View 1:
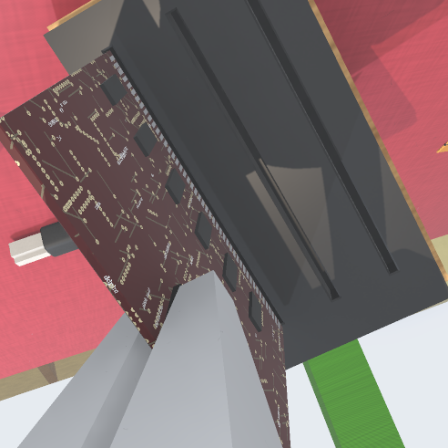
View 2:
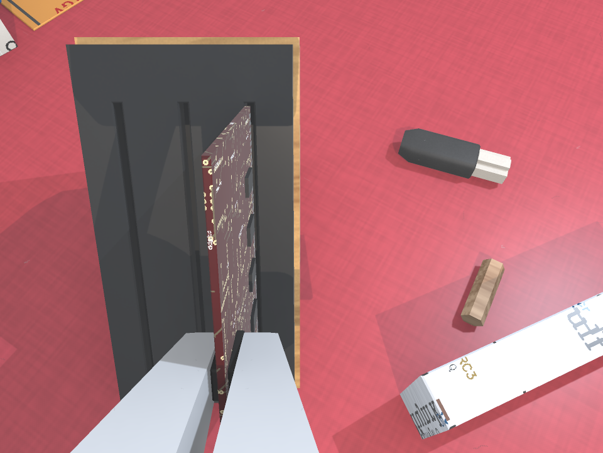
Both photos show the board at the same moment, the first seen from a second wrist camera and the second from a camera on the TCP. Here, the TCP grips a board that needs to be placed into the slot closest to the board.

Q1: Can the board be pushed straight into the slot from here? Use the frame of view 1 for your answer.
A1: Yes. It's lined up and straight, so push it straight in.
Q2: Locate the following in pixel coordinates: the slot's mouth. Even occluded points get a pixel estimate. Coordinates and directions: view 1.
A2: (201, 199)
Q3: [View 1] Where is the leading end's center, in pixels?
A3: (201, 202)
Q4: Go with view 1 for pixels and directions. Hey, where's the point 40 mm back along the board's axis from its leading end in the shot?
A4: (184, 275)
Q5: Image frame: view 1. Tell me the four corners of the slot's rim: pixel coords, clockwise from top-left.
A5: (106, 56), (115, 52), (281, 319), (273, 322)
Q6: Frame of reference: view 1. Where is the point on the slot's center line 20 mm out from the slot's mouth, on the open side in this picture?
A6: (194, 230)
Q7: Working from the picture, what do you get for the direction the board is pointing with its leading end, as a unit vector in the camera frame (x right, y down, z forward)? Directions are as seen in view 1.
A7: [0.00, -0.35, 0.94]
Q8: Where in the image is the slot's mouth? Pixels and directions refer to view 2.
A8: (254, 254)
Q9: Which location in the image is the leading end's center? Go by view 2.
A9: (253, 257)
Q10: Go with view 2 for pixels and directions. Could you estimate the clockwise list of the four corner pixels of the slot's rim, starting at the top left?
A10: (245, 108), (253, 108), (262, 374), (255, 374)
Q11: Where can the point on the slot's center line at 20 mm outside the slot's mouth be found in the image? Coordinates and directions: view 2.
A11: (248, 282)
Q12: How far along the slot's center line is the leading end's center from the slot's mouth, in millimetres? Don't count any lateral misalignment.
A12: 2.4 mm
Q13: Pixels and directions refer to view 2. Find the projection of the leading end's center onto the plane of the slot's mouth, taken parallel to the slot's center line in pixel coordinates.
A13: (253, 254)
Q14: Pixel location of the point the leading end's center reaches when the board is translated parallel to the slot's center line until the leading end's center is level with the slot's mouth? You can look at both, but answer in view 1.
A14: (202, 198)
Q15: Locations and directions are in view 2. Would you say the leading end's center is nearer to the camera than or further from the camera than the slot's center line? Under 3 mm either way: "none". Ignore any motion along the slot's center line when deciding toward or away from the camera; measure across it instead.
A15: none
